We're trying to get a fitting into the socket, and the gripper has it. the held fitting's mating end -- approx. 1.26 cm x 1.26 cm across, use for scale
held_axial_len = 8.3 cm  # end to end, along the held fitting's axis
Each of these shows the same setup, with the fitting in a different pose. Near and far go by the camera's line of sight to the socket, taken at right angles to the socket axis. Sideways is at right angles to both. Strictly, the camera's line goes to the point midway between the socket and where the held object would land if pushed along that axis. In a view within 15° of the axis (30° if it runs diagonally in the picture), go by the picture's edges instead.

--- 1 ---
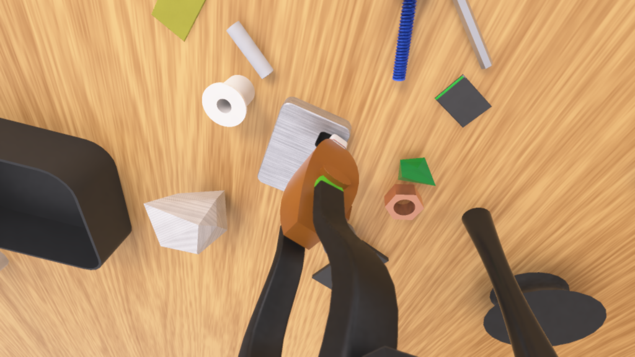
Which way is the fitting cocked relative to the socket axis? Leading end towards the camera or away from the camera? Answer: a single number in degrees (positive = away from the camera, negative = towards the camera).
-5

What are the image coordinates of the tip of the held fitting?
[336, 143]

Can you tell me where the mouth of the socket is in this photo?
[326, 142]

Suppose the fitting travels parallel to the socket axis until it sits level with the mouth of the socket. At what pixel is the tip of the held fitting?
[336, 142]

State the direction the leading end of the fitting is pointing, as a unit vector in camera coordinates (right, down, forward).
[0.24, -0.63, 0.74]

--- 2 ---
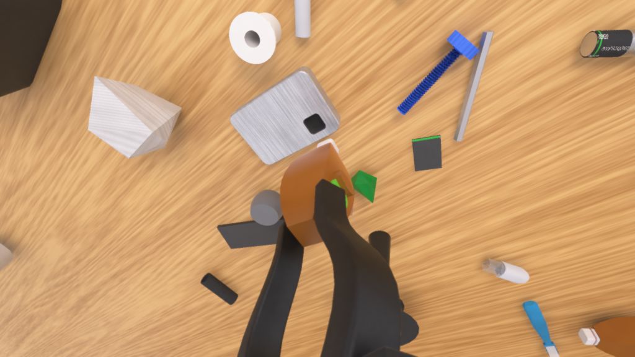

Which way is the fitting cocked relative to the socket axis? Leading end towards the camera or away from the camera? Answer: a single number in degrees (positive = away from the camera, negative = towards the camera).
0

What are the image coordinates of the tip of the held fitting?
[328, 147]

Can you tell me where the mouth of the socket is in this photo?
[314, 124]

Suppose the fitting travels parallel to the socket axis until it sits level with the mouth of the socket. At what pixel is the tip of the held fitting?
[330, 136]

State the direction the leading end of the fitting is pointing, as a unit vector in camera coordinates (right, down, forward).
[0.15, -0.58, 0.80]

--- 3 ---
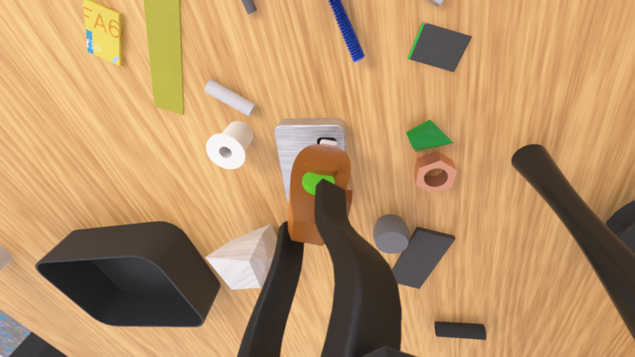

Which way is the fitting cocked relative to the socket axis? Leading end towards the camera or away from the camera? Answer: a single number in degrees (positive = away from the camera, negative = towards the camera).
0

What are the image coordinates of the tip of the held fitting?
[328, 147]

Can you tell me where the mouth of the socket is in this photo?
[326, 146]

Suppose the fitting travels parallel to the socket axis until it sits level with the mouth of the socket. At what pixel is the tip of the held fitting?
[329, 145]

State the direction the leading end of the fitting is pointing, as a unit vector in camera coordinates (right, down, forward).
[0.15, -0.58, 0.80]

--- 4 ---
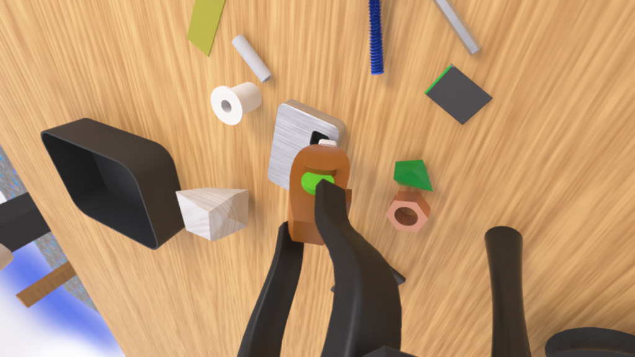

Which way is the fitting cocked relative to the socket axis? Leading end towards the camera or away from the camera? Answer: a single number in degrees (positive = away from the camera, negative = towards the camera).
+9

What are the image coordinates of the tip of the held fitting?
[327, 147]

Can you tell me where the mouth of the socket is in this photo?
[319, 141]

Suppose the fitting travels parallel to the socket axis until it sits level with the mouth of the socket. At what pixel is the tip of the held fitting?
[328, 146]

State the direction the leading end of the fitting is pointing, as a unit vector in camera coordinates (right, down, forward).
[0.14, -0.58, 0.80]

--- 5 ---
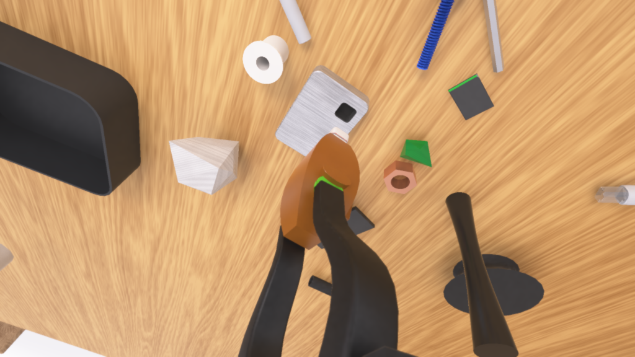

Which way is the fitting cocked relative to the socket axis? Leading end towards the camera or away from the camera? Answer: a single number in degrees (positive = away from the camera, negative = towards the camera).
-7

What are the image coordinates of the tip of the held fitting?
[337, 136]

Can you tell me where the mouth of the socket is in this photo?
[345, 112]

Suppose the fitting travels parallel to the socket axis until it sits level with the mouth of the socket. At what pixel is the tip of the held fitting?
[344, 110]

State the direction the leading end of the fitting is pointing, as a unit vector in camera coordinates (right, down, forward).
[0.25, -0.70, 0.67]

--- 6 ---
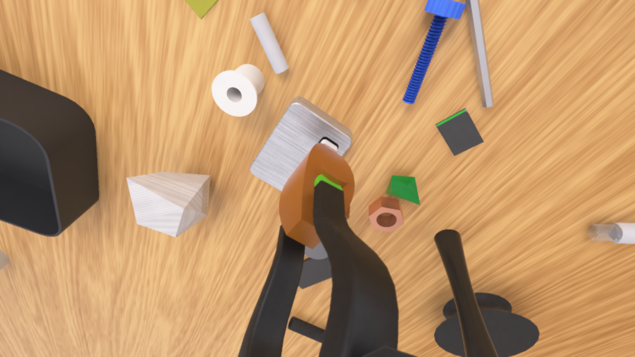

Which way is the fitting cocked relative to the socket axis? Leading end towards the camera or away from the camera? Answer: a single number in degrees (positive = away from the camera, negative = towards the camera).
0

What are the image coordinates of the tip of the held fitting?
[326, 148]

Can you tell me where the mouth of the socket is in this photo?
[326, 147]

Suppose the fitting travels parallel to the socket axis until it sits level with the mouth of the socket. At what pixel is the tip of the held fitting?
[326, 147]

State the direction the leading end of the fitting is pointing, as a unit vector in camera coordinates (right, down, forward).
[0.14, -0.58, 0.80]

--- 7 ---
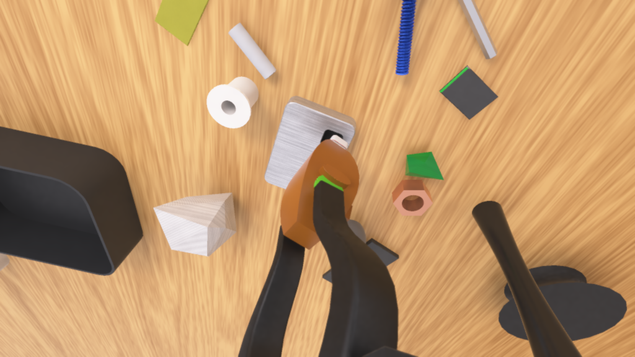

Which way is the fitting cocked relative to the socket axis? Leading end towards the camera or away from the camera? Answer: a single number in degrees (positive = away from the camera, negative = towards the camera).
-5

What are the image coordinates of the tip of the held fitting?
[337, 144]

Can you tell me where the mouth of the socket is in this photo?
[331, 140]

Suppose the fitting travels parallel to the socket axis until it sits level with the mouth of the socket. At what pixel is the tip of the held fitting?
[337, 142]

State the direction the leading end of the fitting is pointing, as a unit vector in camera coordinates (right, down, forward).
[0.25, -0.62, 0.74]

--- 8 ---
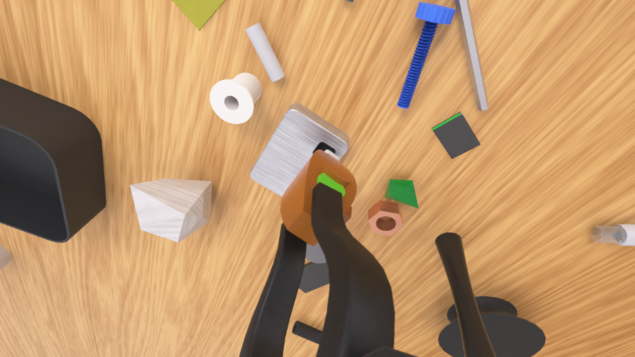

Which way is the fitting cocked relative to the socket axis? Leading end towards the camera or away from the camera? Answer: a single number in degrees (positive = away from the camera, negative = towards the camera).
+8

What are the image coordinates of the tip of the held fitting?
[328, 159]

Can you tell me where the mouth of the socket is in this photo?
[324, 152]

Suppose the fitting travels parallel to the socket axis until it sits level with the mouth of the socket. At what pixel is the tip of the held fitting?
[329, 157]

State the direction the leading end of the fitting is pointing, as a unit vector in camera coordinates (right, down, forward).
[0.15, -0.46, 0.88]
